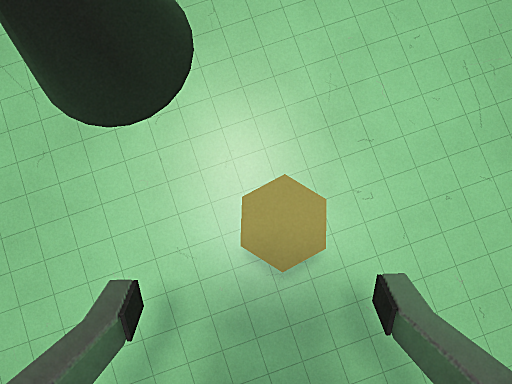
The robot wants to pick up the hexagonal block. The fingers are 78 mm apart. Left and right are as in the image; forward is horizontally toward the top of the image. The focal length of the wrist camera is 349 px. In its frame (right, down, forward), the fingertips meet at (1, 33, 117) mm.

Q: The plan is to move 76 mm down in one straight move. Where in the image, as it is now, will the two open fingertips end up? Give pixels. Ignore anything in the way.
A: (186, 268) and (328, 265)

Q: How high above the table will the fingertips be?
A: -27 mm

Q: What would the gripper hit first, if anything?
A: The table

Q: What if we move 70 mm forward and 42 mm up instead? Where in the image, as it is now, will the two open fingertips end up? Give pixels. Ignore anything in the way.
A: (93, 19) and (422, 12)
